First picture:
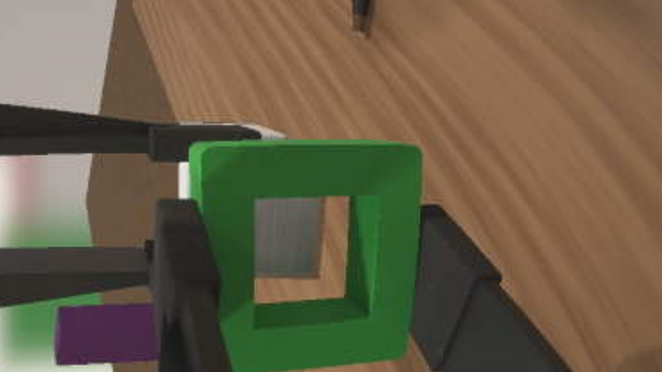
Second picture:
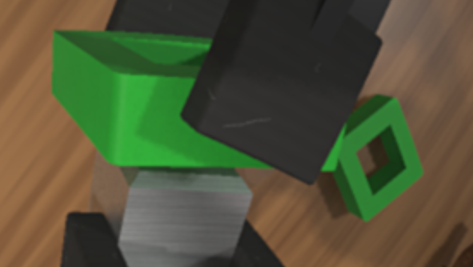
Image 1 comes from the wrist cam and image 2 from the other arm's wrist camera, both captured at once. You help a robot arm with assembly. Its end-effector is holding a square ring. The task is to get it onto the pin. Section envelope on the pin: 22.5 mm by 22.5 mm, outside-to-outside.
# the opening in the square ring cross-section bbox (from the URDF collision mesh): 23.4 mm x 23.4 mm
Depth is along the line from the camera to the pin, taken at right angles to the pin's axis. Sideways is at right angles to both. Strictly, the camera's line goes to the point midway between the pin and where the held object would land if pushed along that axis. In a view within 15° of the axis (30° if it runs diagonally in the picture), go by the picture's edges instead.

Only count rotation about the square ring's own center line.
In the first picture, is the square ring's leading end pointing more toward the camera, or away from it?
Away

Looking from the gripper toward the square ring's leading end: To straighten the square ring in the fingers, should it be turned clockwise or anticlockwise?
Clockwise

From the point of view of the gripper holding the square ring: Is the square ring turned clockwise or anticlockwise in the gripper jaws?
Anticlockwise
